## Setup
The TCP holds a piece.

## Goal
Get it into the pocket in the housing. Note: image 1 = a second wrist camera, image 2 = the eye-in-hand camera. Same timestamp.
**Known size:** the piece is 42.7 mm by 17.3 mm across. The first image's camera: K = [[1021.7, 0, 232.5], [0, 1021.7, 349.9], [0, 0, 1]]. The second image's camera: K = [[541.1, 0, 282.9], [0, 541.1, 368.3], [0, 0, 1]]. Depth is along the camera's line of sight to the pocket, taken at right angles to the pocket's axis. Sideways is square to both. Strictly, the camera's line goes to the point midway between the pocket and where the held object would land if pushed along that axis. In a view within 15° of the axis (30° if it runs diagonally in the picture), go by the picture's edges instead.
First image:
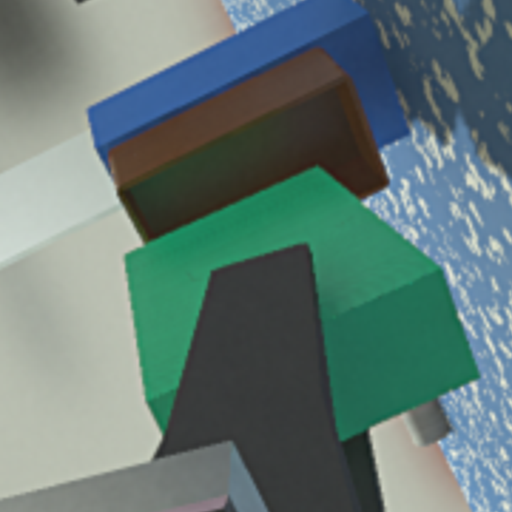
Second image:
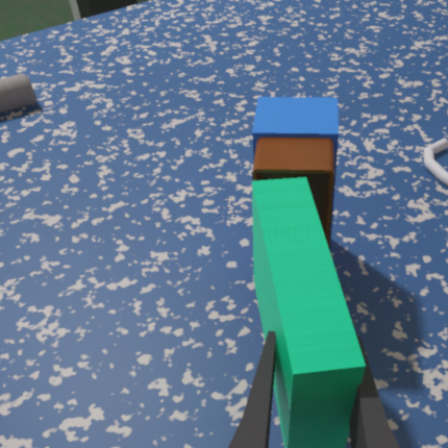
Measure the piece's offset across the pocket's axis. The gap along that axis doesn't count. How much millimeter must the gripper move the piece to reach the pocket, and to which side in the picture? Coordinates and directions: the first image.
9.1 mm to the right
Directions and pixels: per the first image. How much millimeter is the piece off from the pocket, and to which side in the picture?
9.1 mm to the left
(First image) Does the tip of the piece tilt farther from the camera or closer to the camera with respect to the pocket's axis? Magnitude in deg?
12 deg farther
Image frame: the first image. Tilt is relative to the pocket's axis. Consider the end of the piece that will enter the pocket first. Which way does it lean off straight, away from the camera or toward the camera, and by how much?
Away from the camera, 12°
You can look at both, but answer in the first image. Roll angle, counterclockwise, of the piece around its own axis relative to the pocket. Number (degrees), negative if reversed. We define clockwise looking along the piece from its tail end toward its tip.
-2
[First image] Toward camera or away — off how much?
4.8 mm away from the camera.
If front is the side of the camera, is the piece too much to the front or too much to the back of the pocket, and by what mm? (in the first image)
Too much to the back, 4.8 mm.
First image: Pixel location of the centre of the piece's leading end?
(236, 248)
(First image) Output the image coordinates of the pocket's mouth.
(256, 187)
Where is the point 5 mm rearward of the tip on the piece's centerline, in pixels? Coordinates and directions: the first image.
(240, 254)
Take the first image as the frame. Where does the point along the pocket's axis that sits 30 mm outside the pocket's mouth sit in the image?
(290, 251)
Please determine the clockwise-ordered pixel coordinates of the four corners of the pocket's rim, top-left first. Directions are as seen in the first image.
(121, 191), (346, 80), (384, 183), (173, 285)
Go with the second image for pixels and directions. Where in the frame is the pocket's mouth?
(292, 234)
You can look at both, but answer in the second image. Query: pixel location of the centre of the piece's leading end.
(277, 233)
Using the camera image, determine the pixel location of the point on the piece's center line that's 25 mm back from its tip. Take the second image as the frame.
(289, 283)
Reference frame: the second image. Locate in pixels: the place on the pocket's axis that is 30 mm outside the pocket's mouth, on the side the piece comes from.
(289, 290)
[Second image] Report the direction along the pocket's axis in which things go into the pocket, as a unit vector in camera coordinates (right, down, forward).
[0.05, -0.78, 0.62]
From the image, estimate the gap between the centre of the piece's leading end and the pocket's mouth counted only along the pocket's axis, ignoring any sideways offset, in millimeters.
11.2
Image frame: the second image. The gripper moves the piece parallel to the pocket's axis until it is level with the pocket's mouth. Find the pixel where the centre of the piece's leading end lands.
(279, 213)
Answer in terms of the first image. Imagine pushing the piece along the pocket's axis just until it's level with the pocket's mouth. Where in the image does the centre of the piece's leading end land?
(226, 225)
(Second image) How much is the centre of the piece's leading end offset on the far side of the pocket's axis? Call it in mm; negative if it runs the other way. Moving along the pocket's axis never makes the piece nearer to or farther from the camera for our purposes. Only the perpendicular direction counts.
-8.7
